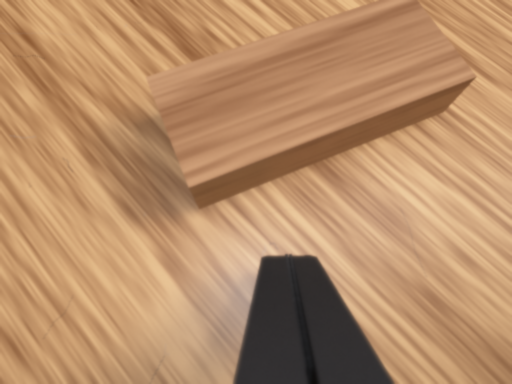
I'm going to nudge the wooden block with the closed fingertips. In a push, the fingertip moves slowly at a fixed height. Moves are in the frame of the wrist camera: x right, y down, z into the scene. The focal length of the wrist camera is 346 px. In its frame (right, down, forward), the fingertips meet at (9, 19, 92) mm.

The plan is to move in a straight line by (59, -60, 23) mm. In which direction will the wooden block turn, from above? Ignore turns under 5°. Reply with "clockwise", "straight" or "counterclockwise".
counterclockwise
